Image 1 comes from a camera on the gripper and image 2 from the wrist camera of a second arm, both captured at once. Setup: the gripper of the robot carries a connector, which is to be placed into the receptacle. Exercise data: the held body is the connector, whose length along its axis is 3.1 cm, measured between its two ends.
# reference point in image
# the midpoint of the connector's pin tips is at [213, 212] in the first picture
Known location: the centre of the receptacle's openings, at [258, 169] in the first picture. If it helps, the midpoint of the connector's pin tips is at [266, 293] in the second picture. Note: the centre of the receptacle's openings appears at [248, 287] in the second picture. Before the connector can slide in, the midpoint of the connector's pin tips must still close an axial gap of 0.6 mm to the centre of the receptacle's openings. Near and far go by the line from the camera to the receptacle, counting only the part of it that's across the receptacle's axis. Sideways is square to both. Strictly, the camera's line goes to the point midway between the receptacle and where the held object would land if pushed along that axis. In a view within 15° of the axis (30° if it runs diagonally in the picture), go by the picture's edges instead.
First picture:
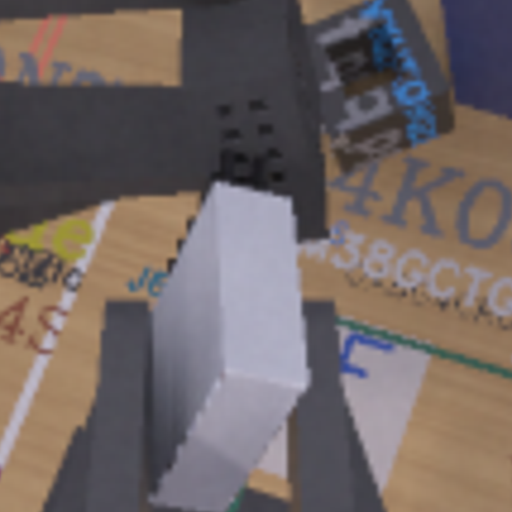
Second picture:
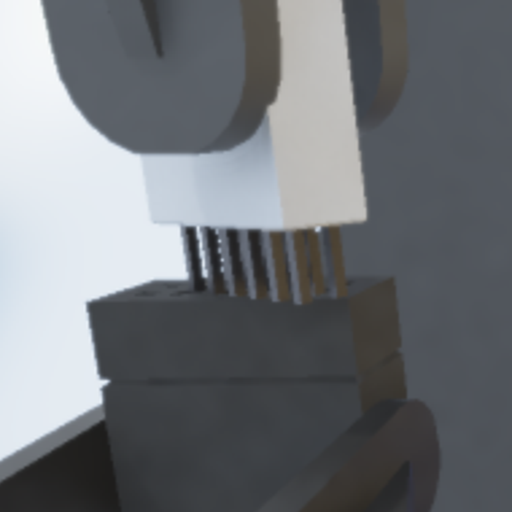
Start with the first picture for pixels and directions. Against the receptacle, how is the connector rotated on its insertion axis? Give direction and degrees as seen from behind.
Clockwise 32°
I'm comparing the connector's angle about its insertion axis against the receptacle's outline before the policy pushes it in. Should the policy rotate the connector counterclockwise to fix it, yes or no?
Yes.
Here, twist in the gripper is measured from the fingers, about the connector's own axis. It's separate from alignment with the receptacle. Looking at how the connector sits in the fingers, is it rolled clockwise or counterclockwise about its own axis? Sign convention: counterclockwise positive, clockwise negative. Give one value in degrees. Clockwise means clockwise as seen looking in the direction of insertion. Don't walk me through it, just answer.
-20
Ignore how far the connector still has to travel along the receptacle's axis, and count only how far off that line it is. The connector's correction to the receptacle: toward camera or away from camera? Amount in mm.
Toward camera, 6.0 mm.
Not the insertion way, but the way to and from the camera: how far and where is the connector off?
6.0 mm too far from the camera
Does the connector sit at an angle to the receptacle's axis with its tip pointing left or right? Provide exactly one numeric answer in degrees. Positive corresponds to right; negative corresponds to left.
-2
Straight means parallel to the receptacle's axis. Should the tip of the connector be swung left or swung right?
It should be swung right.
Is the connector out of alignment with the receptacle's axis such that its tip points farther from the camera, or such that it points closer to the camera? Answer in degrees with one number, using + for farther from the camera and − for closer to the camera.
2
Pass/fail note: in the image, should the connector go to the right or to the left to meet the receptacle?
To the right
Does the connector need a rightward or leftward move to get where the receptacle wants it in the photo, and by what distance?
Rightward, 4.7 mm
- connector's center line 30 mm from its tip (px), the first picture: [224, 443]
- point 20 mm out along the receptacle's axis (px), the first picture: [261, 321]
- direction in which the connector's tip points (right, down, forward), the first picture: [-0.04, -0.74, 0.67]
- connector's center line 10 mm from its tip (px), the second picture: [252, 190]
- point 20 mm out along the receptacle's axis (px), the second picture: [220, 88]
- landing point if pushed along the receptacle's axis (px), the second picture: [267, 299]
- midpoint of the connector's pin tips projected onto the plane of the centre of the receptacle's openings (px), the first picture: [213, 208]
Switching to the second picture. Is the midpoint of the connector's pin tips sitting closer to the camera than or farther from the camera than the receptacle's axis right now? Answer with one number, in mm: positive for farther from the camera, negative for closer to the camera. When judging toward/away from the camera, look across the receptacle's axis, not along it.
-7.5
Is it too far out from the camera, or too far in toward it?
Too far in toward the camera, 7.5 mm.
